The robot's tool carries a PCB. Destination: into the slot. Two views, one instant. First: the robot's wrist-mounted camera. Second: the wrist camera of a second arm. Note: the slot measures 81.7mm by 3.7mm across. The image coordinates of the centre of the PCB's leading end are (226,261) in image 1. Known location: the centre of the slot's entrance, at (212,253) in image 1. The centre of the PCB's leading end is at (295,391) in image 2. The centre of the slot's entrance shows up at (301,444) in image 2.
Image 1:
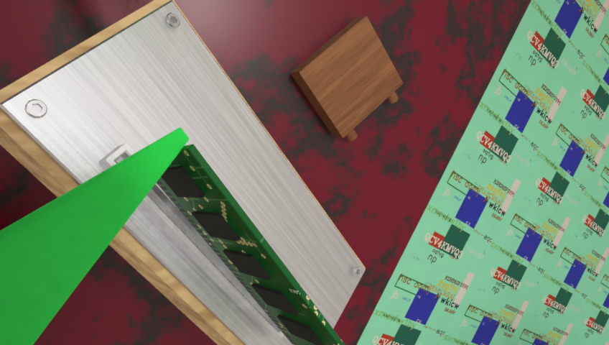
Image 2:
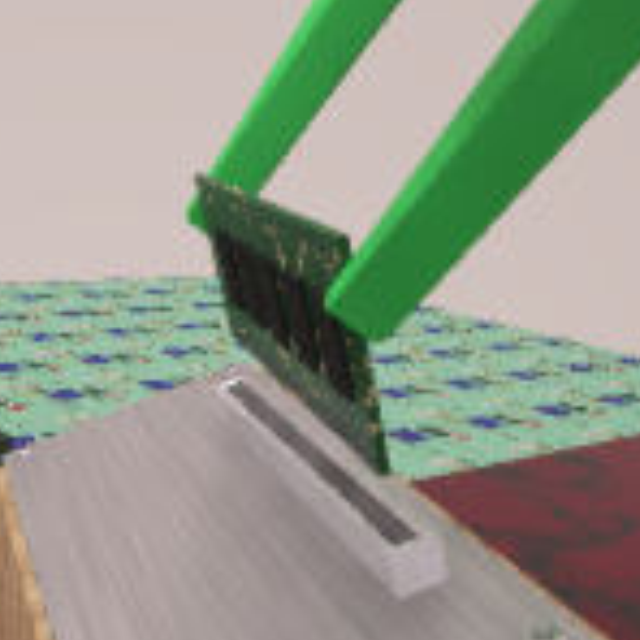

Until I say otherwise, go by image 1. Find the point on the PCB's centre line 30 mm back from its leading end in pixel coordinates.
(286,278)

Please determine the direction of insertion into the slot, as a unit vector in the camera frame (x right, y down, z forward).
[-0.67, 0.08, 0.74]

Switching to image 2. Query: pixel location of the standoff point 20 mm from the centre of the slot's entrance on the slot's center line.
(271,334)

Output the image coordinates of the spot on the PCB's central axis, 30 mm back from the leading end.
(256,211)

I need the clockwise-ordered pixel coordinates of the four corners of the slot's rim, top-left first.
(223,385), (240,378), (420,534), (395,544)

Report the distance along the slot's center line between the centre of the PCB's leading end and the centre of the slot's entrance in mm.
9.0 mm

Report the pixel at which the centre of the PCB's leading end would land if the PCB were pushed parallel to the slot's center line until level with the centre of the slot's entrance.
(308,439)

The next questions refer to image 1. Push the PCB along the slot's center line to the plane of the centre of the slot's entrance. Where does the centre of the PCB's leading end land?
(211,259)

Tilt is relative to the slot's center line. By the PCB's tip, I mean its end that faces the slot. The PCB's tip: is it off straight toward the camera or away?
Away, by 2°.

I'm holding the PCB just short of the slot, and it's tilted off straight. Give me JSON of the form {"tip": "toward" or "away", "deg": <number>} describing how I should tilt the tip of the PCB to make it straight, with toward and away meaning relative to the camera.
{"tip": "toward", "deg": 2}

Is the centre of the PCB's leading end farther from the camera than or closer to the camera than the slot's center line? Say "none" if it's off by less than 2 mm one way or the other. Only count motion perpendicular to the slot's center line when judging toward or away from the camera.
none

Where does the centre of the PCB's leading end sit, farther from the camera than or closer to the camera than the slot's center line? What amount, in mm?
Closer, 0.1 mm

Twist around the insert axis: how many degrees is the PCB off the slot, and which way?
3°, clockwise

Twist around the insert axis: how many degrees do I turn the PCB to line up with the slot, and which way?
3°, counterclockwise

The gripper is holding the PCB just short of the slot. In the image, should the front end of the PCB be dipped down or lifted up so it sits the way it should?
down

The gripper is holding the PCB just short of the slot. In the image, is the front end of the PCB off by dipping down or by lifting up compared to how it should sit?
up

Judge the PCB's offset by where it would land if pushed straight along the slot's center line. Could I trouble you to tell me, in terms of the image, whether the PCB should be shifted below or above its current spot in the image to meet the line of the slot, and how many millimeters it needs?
Above, 1.8 mm

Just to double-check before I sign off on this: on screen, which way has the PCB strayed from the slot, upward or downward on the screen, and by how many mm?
Downward, 1.8 mm

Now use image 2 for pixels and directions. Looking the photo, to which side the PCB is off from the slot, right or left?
Right

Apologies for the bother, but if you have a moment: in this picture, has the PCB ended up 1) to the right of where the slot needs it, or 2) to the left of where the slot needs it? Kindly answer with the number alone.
1
